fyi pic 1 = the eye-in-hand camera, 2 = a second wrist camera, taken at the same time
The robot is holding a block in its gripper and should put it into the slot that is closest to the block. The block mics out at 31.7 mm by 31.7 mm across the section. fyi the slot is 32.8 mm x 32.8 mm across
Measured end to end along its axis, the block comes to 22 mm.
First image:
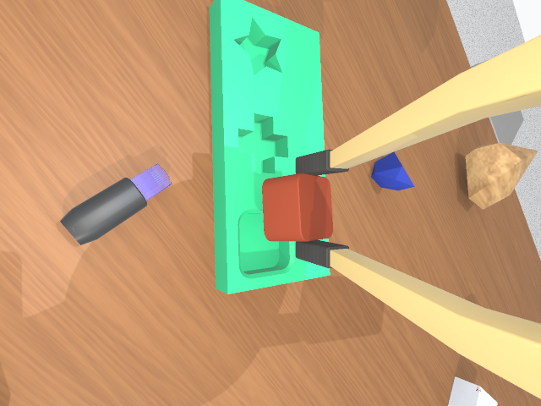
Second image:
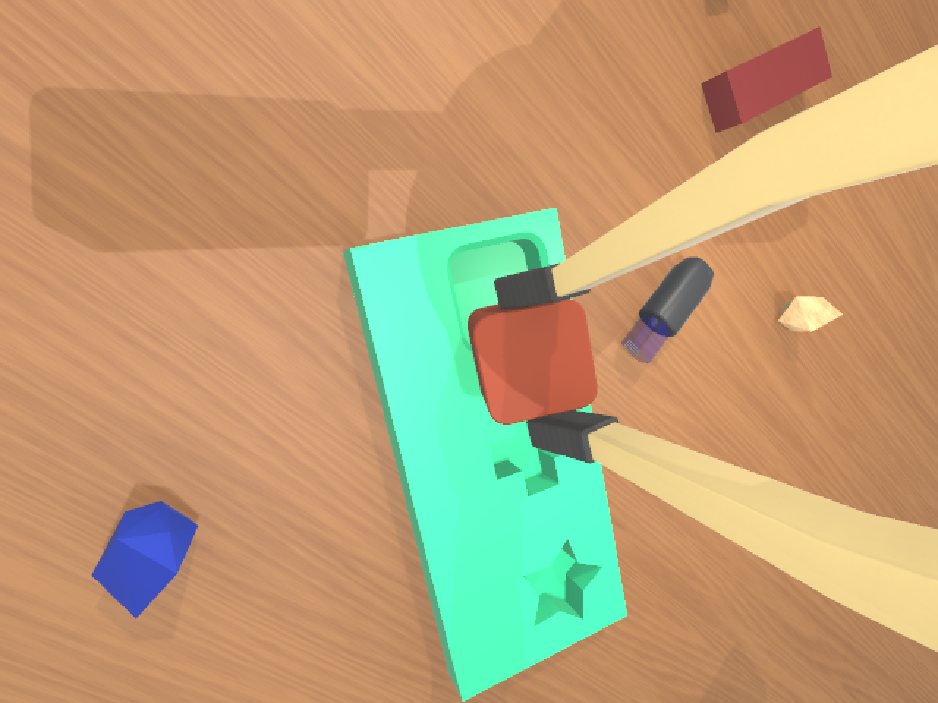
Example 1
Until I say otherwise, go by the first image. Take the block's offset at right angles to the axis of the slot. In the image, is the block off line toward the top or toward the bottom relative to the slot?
Toward the top
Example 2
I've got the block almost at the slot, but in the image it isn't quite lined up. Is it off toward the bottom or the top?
top
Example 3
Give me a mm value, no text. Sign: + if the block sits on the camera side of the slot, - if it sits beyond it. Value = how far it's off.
-1.7
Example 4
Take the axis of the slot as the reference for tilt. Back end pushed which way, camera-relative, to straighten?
Toward the camera.
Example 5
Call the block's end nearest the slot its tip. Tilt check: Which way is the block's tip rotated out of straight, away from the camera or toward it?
The tip is rotated 17° toward the camera.
